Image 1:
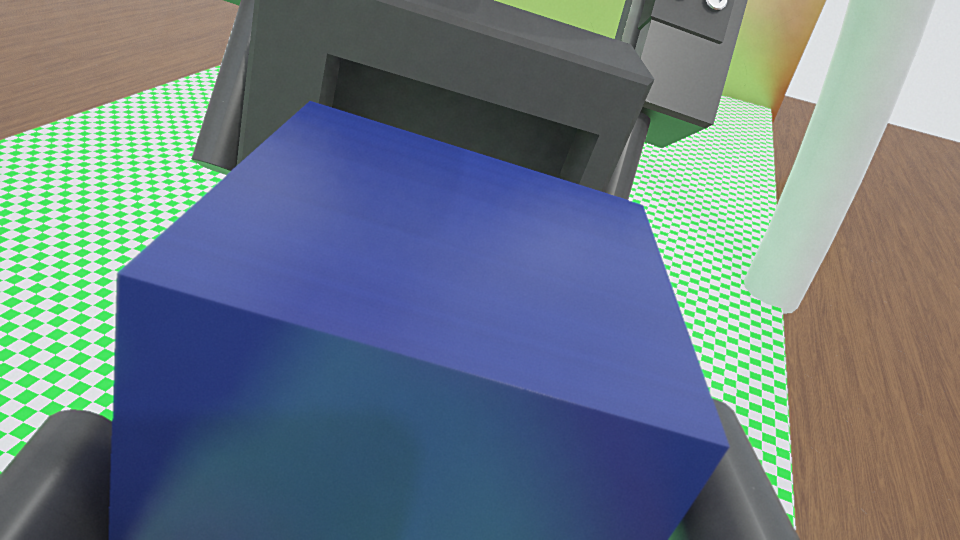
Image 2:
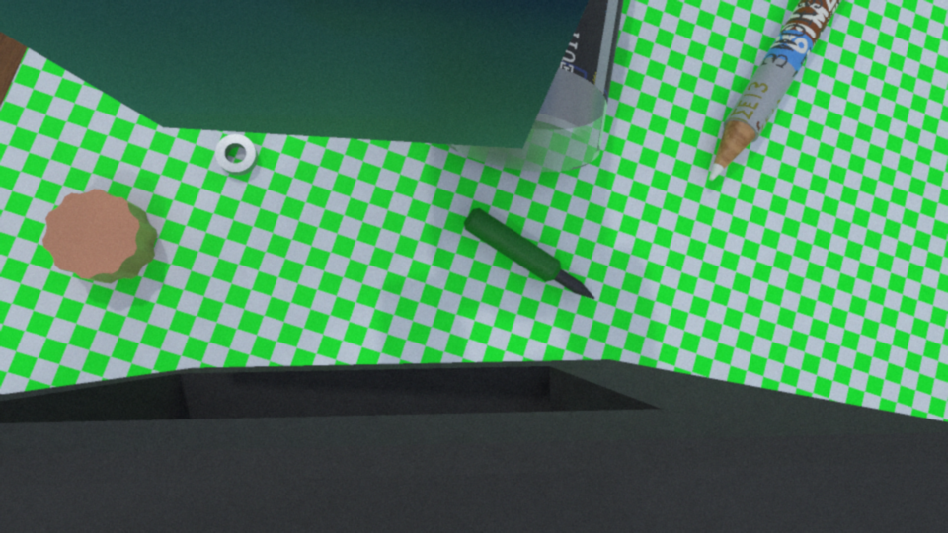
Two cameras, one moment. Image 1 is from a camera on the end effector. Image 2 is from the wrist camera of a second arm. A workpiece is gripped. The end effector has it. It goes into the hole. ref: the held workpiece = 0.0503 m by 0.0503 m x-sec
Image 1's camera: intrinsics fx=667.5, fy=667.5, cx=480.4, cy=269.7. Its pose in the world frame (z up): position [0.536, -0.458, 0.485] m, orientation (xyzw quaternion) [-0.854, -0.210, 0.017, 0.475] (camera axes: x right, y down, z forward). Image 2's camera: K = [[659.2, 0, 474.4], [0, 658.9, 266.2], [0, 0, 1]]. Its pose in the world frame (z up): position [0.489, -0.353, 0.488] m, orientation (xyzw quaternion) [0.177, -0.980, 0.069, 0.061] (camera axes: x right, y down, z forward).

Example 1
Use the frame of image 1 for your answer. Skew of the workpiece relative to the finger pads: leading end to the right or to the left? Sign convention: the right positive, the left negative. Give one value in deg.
4
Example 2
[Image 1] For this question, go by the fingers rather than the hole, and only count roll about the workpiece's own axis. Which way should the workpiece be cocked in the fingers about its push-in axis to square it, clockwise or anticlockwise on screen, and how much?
anticlockwise, 18°
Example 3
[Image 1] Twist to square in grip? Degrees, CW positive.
-18°
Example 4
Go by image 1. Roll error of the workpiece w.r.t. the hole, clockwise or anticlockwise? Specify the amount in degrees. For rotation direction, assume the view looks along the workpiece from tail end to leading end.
0 deg
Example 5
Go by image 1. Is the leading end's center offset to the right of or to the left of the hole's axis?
right
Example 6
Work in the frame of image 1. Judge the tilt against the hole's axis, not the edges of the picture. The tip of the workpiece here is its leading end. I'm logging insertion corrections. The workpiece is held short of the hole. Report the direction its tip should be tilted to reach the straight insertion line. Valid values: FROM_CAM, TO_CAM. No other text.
TO_CAM
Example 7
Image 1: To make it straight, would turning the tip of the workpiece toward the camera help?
Yes
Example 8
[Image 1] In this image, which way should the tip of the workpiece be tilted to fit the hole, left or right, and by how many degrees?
Left, 4 degrees
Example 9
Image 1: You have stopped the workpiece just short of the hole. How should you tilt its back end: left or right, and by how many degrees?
Right, 4°
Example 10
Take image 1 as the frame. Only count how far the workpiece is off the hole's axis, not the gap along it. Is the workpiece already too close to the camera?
Yes
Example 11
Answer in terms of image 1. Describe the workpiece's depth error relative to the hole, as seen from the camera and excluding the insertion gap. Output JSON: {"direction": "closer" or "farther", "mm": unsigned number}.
{"direction": "closer", "mm": 2.5}
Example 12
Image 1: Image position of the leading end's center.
(435, 295)
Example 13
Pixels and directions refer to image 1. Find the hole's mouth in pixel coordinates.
(432, 215)
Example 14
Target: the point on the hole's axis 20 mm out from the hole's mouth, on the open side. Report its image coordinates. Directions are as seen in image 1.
(423, 268)
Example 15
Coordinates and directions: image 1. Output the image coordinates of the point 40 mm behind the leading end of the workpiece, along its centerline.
(388, 482)
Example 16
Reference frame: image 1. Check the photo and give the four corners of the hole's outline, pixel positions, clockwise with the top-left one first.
(327, 53), (599, 134), (513, 340), (287, 284)
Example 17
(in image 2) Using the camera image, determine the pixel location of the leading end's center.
(302, 78)
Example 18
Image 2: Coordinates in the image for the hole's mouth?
(331, 384)
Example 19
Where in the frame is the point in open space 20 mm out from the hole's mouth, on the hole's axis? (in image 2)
(331, 191)
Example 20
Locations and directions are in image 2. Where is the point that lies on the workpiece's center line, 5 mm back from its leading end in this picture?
(305, 30)
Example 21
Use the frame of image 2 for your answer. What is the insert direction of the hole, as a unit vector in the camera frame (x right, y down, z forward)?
[0.02, 1.00, -0.10]
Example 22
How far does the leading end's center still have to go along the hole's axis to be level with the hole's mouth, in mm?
31.3 mm
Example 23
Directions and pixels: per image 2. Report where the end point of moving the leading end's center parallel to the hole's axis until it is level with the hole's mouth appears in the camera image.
(300, 387)
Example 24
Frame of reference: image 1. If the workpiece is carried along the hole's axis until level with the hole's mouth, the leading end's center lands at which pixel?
(447, 206)
